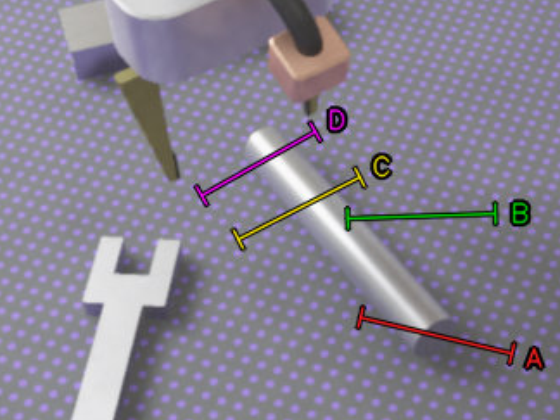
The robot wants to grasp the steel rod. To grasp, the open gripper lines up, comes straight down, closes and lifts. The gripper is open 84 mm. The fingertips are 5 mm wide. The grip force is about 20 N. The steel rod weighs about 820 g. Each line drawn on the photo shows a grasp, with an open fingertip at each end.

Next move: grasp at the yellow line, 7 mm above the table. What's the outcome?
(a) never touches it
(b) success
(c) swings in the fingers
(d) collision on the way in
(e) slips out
c
